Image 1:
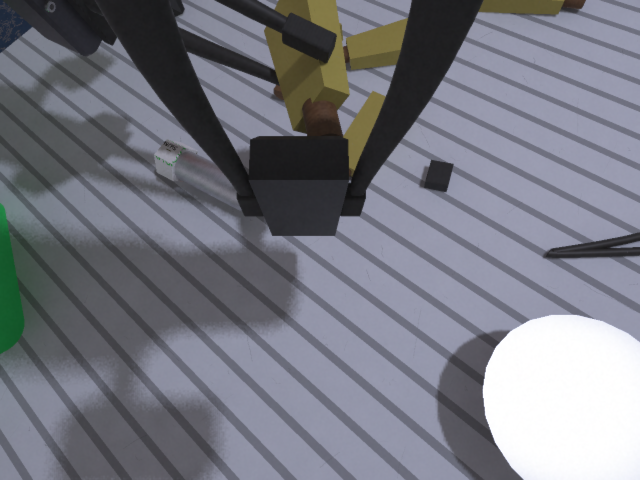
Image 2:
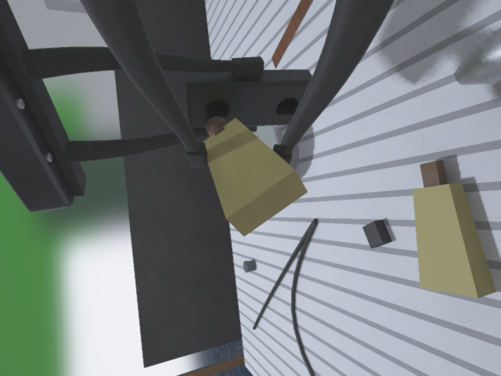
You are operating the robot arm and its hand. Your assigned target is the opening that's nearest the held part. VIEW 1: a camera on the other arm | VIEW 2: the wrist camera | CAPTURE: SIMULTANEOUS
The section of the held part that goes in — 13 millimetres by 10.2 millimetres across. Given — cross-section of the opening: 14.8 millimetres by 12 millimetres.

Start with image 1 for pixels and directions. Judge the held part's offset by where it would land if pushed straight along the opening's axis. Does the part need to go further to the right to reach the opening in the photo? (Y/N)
N
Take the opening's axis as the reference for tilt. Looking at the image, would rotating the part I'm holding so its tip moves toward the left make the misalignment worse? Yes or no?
No
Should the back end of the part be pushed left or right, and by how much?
Right, 9.4°
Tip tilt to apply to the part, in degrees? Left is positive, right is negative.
+9.4°
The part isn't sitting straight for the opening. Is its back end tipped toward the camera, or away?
Away
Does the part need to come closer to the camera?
No.
